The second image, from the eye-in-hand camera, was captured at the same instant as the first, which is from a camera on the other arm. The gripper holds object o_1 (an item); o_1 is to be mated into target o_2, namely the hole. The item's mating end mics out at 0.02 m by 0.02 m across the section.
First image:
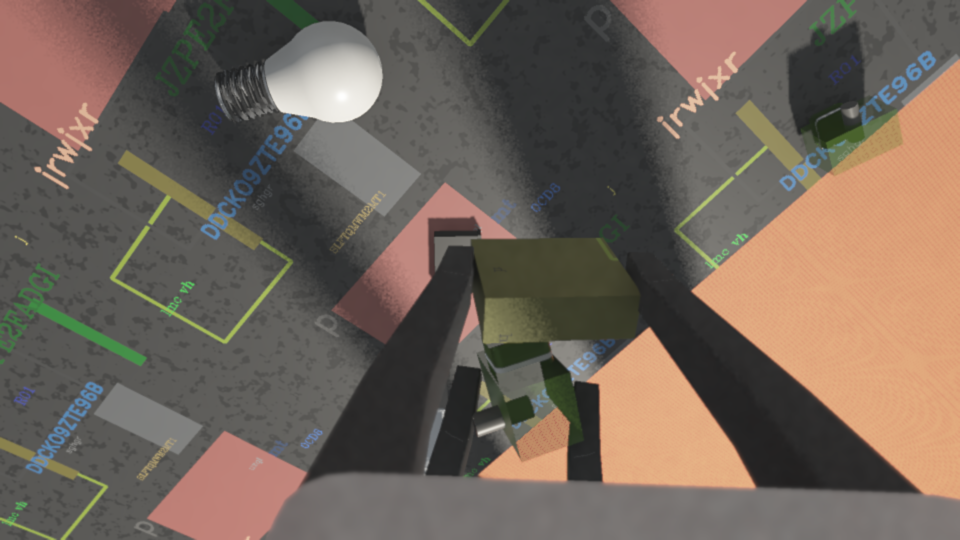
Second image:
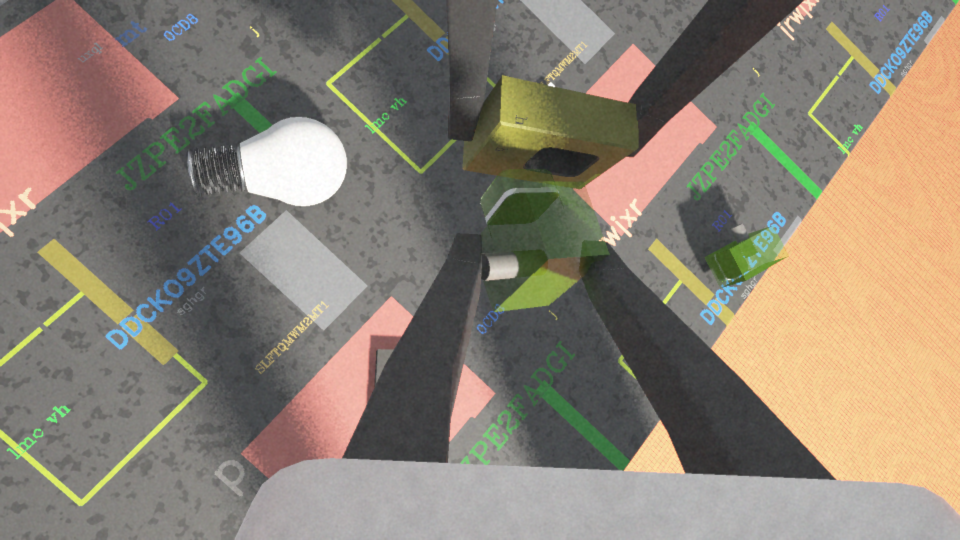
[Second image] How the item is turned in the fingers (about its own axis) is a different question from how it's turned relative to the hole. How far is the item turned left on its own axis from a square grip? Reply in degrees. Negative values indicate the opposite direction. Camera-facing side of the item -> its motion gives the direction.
-22
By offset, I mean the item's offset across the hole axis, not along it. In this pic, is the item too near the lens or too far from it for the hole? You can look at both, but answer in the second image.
Too near
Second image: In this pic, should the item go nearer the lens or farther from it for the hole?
Farther
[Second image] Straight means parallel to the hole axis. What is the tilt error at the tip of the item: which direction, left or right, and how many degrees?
Left, 19°
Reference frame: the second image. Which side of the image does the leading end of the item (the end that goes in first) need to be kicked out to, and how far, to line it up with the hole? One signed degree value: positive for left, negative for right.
-19°
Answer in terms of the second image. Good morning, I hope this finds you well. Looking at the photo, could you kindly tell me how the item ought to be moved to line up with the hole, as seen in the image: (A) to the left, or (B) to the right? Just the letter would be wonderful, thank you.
B
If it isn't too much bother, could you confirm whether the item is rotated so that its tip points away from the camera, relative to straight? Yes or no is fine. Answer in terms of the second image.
Yes
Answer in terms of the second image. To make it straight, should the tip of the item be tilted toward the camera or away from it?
The tip should be tilted 8° toward the camera.
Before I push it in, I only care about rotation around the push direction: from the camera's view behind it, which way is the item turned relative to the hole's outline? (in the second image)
Clockwise
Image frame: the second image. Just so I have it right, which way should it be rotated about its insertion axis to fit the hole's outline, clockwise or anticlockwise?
Anticlockwise
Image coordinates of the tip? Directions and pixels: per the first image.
(512, 331)
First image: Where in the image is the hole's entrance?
(561, 308)
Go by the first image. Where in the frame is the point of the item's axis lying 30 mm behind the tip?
(531, 408)
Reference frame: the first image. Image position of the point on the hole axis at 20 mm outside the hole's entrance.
(555, 357)
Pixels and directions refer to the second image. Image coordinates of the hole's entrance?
(560, 163)
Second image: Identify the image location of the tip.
(514, 185)
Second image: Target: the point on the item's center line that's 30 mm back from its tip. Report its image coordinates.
(542, 265)
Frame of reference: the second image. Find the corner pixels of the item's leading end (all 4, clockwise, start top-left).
(501, 169), (551, 169), (525, 200), (478, 201)
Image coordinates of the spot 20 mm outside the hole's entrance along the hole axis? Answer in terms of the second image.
(559, 218)
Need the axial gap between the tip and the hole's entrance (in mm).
10.0 mm
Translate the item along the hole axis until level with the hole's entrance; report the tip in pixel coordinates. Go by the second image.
(515, 157)
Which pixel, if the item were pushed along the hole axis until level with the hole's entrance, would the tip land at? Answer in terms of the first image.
(514, 305)
